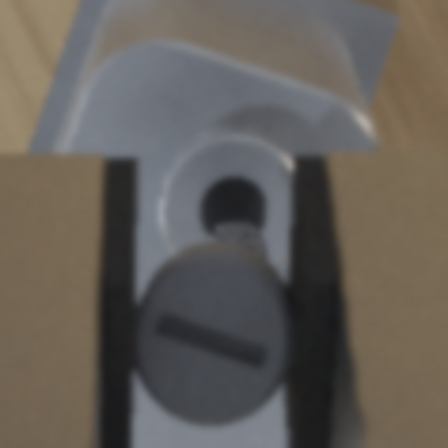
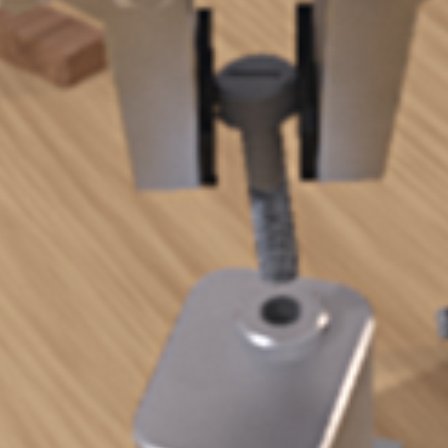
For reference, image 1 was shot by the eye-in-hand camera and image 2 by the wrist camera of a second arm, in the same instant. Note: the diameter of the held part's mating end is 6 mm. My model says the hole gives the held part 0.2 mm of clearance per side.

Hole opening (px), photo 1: (233, 211)
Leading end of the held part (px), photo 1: (235, 257)
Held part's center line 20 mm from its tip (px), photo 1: (222, 302)
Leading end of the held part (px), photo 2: (279, 273)
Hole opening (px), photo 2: (280, 310)
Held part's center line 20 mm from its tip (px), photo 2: (264, 158)
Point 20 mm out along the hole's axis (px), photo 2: (276, 212)
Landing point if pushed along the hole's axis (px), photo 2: (281, 316)
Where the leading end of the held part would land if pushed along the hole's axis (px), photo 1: (234, 225)
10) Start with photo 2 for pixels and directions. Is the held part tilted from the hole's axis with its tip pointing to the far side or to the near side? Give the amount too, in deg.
9° to the near side
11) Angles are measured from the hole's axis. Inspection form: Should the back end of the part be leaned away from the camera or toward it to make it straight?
The back end should be leaned 9° toward the camera.
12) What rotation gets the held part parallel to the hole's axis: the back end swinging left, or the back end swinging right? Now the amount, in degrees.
4° right
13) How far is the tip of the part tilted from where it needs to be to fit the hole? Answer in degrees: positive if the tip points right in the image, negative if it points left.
+4°
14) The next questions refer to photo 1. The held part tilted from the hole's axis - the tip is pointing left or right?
Right
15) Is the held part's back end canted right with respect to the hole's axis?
No
